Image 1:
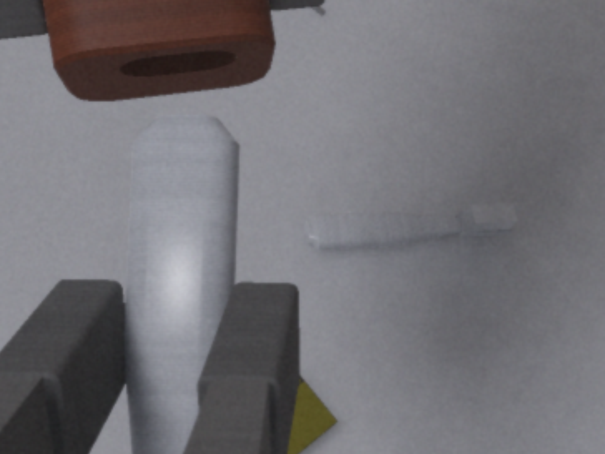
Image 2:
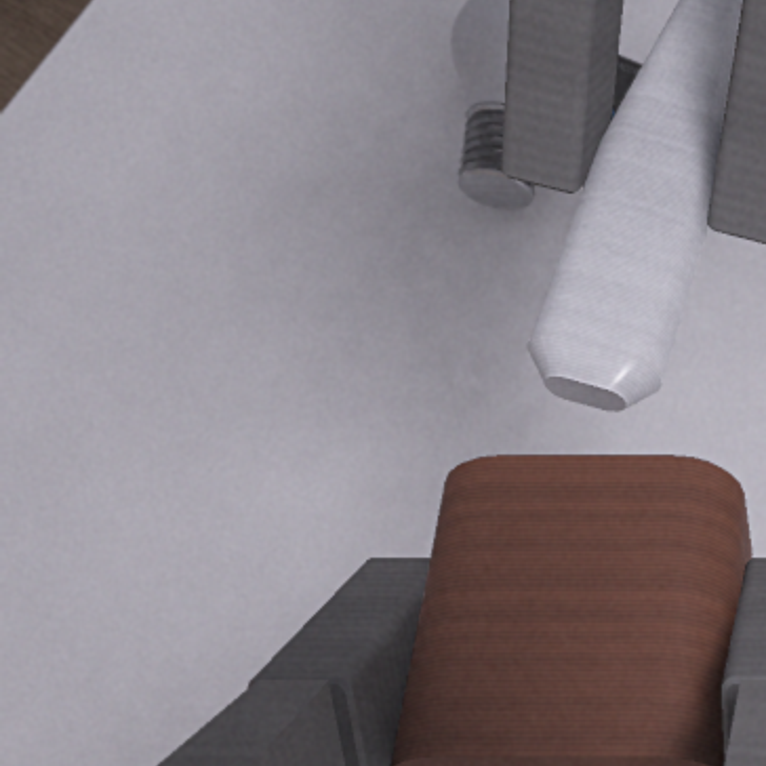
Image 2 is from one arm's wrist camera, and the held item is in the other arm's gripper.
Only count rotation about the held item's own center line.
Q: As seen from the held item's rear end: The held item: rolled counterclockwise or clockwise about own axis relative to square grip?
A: Counterclockwise
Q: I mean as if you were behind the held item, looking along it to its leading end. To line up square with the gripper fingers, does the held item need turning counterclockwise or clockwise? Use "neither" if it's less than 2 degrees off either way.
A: Clockwise
